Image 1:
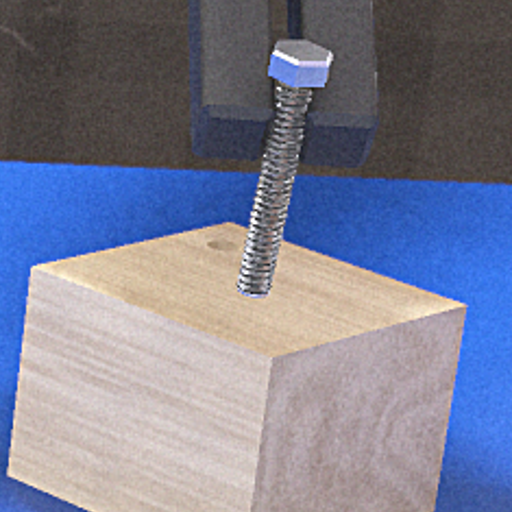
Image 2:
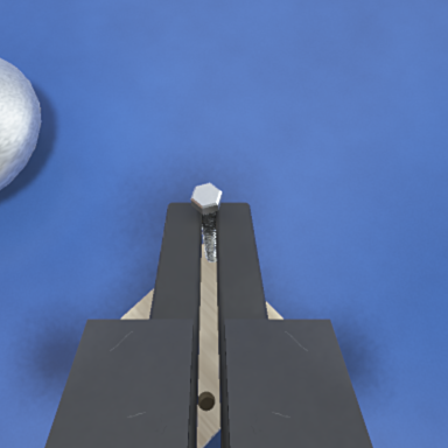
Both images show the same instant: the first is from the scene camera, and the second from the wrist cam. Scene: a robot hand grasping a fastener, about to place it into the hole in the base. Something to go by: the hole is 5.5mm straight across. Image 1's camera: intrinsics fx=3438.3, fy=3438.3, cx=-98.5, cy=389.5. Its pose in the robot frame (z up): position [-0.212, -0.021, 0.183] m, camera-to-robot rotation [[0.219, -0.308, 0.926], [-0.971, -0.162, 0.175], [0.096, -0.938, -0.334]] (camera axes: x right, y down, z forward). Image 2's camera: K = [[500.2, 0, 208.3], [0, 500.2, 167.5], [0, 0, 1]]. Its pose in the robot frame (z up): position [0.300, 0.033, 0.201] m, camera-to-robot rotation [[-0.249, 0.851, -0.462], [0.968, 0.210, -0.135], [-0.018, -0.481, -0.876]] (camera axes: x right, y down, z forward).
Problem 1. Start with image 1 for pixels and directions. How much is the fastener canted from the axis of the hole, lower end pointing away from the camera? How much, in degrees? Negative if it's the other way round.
9
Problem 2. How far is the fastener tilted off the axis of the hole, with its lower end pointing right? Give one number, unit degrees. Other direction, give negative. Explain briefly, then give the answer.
Lower end at (252, 290)
30 mm back along its center line: (293, 95)
If it were straight, that would be at (281, 82)
The difference has a component of 13.9 px right
At about 7.38 px/mm, that's 13.9 / 7.38 = 1.9 mm
Its tail end leans asin(1.9 / 30) = 4° that way, so its lower end points left
Answer: -4
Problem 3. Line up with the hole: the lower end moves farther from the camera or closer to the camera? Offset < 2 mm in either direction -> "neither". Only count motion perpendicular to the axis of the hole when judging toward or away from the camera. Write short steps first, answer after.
Lower end at (252, 290), hole at (224, 246)
Gap along the axis ≈ 7.0 mm
Pushed straight in, it lands at (246, 337)
Its miss has a component of 87.9 px closer to the camera
Scale that way ≈ 2.02 px/mm
Offset = 87.9 / 2.02 = 43.5 mm
Answer: Farther
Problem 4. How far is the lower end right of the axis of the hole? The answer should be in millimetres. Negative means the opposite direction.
4.9
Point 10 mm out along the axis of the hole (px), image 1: (233, 183)
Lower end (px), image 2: (212, 256)
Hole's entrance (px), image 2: (206, 401)
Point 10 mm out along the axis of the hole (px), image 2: (205, 398)
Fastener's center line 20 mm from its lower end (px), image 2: (209, 225)
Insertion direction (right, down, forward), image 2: [0.02, 0.48, 0.88]
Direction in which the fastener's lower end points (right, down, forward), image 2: [0.06, 0.61, 0.79]
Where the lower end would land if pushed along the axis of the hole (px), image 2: (212, 263)
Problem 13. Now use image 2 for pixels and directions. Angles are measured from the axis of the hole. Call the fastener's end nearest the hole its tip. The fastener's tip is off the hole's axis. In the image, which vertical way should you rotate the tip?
Up
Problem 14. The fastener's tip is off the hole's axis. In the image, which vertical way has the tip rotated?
Down
